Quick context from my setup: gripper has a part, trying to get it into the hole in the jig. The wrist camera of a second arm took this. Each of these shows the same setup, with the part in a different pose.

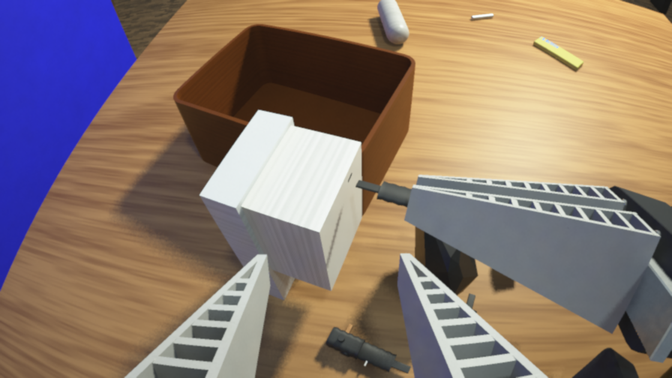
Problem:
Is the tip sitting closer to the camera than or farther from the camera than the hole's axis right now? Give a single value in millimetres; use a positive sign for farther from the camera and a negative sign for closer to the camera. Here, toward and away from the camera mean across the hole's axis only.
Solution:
0

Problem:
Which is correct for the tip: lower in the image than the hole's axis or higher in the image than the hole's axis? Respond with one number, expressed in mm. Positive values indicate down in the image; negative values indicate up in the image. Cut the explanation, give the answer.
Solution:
1

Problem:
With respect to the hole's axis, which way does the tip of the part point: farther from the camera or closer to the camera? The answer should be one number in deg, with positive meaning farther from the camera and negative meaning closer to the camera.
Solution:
0.0

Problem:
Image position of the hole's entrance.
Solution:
(349, 177)

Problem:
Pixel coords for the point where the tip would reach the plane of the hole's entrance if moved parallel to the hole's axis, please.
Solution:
(348, 181)

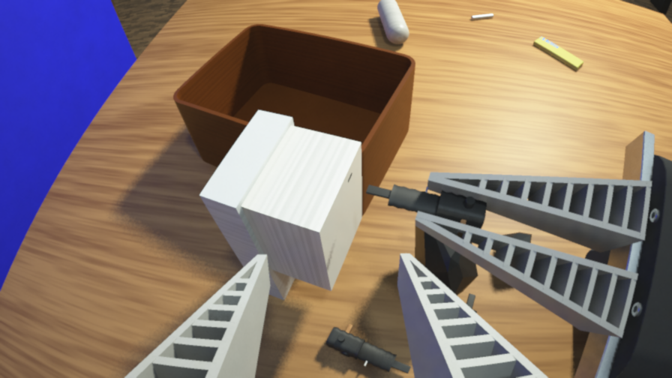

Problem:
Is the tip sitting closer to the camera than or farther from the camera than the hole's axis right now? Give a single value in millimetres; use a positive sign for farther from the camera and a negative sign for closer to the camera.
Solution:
2

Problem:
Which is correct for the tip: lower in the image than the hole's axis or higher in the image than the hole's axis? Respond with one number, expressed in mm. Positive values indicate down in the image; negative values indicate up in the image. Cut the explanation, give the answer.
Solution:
2

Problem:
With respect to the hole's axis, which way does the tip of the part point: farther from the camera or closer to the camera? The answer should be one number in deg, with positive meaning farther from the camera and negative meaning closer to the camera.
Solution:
-1.0

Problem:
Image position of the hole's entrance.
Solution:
(349, 177)

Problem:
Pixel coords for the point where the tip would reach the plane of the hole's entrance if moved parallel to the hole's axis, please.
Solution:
(349, 184)

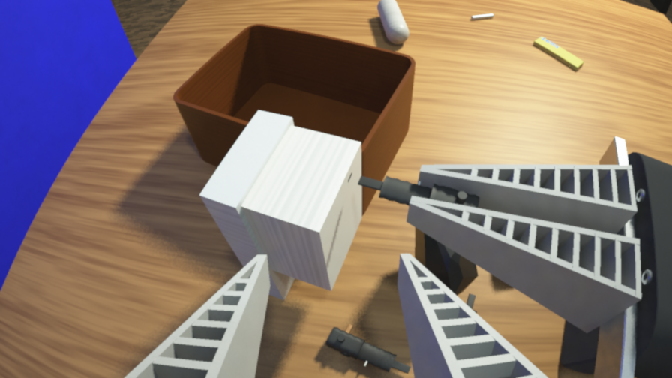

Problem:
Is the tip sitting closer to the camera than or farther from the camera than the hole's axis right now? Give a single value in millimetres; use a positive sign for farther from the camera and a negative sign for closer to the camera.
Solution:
0

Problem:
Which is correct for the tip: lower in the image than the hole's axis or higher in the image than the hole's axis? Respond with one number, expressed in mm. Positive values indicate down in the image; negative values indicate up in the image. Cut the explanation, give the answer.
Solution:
0

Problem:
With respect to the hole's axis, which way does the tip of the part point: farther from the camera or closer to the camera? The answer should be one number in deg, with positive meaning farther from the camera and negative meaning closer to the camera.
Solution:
0.0

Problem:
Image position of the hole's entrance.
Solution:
(349, 177)

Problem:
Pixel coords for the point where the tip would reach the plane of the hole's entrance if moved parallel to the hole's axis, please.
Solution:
(349, 177)

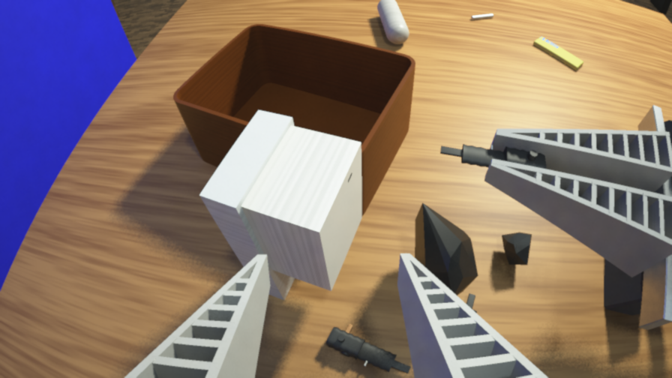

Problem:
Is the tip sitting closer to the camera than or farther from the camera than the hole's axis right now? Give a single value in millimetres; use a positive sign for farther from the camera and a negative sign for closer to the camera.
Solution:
19

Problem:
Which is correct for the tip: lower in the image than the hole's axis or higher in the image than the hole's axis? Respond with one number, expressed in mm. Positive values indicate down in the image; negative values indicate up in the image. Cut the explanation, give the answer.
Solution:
-20

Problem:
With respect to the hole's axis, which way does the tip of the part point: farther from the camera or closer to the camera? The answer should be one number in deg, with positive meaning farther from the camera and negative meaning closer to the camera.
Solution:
-4.7

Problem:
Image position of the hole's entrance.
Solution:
(349, 177)

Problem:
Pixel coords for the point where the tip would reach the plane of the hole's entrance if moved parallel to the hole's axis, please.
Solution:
(371, 132)

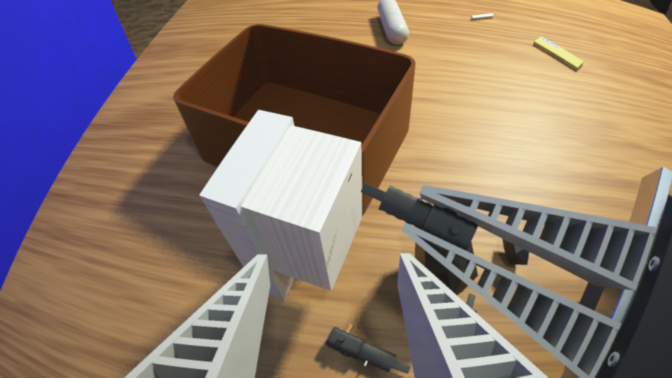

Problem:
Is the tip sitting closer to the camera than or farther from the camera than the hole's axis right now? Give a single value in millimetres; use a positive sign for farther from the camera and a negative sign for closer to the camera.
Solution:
1

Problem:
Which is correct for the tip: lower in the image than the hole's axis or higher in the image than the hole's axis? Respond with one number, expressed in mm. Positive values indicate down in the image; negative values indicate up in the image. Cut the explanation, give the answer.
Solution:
2

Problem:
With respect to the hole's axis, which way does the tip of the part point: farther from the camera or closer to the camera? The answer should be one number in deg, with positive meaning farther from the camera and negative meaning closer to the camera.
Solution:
4.7

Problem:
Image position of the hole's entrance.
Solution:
(349, 177)

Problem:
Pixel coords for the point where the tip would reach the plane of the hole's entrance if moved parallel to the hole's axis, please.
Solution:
(348, 183)
